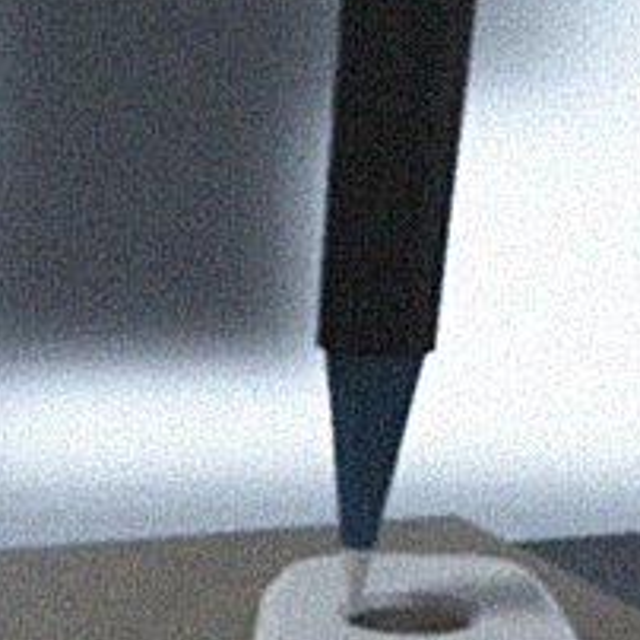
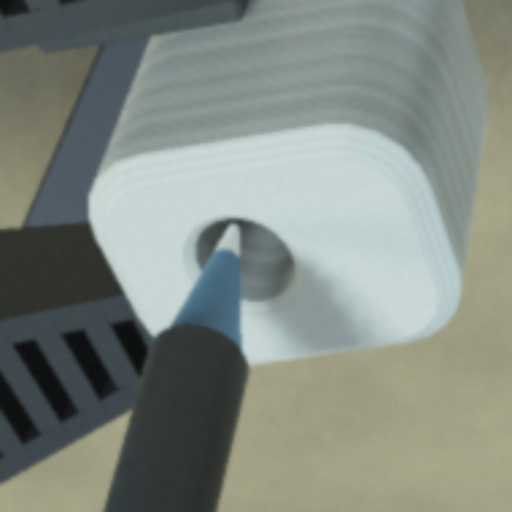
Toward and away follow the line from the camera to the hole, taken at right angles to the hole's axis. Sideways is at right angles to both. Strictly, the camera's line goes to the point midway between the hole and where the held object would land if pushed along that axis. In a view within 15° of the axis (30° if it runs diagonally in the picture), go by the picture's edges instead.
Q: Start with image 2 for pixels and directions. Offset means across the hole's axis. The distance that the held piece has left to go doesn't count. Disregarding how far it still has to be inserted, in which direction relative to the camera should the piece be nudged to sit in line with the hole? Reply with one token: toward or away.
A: away

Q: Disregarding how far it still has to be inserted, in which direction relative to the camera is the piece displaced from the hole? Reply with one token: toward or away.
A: toward

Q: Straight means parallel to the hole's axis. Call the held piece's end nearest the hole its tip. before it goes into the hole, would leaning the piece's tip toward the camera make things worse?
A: yes

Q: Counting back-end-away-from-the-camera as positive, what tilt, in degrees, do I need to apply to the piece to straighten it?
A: -2 degrees

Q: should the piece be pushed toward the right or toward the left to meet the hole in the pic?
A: toward the right
